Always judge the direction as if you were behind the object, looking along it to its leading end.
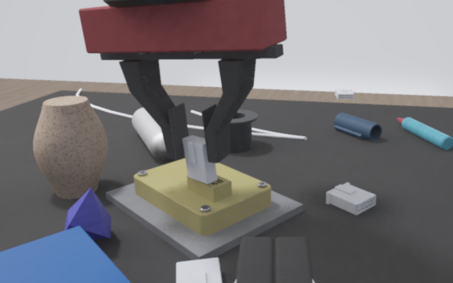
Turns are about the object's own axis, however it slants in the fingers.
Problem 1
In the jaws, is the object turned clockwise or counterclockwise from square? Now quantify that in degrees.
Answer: clockwise, 23 deg
